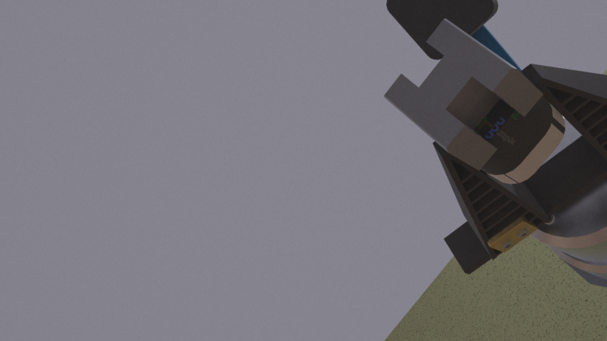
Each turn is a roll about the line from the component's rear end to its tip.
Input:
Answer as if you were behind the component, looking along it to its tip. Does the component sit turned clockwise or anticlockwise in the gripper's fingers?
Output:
clockwise
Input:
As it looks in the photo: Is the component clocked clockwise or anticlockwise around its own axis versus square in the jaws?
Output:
anticlockwise
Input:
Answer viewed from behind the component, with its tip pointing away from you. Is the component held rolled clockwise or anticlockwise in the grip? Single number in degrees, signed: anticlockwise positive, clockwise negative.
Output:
-14
